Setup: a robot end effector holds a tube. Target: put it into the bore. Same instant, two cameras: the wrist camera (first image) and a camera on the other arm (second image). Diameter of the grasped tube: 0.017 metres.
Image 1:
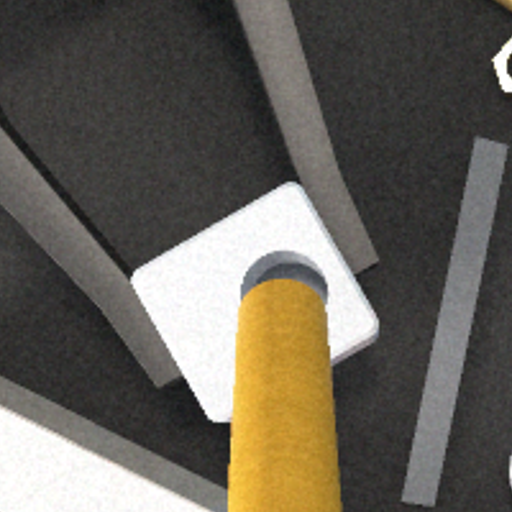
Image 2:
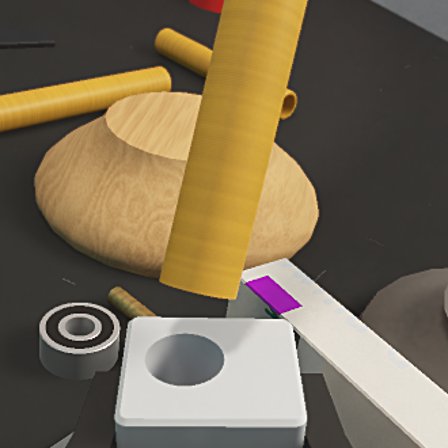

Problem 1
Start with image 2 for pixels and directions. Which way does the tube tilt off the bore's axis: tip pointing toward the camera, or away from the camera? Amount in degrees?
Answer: toward, 30°

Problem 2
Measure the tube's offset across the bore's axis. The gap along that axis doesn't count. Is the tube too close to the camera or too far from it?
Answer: Too far

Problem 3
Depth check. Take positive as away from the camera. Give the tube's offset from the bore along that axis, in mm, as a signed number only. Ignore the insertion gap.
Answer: +5.6

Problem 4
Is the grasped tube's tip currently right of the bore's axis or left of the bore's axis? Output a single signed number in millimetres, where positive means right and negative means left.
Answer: +2.6

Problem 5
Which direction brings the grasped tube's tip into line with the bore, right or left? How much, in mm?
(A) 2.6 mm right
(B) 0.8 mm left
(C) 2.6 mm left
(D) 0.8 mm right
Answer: C

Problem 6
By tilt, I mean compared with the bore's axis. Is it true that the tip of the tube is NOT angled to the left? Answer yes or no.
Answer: no
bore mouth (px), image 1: [284, 294]
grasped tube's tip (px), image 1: [282, 319]
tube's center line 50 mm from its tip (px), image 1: [284, 469]
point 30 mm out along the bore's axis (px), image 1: [273, 277]
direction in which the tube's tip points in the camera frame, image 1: [-0.04, -0.52, 0.85]
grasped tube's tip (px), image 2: [197, 289]
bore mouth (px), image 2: [184, 358]
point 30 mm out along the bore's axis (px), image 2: [185, 243]
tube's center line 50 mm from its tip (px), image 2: [251, 60]
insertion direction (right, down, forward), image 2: [-0.06, 0.83, 0.56]
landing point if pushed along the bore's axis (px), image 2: [196, 342]
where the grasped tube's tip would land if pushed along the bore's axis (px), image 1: [287, 325]
